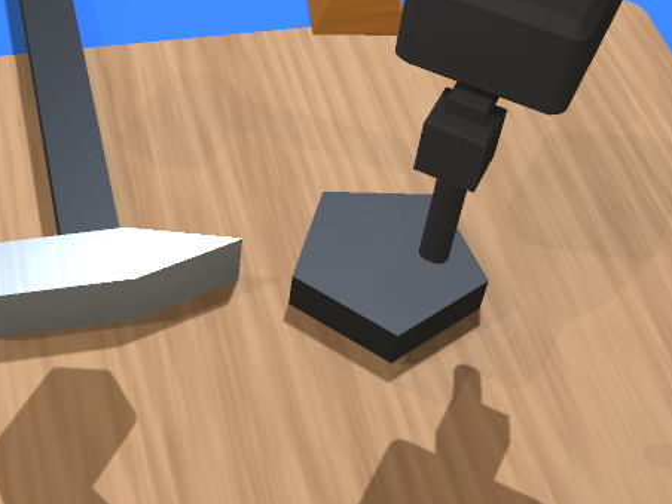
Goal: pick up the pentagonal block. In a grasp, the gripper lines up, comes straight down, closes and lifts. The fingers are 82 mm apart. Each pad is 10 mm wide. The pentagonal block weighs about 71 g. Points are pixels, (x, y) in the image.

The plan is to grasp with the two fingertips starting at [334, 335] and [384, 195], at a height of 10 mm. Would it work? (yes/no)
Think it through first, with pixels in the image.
Way in: clear.
The fingers overlap it by 8 mm from their tips.
Width at the pads: 66 mm
Once gripped, the pads press on it about 20° from head-on.
Weight: about 71 g
Center of mass: [384, 267], 10 mm horizontally from the middle of where it's gripped
The pads can hold that.
Answer: yes
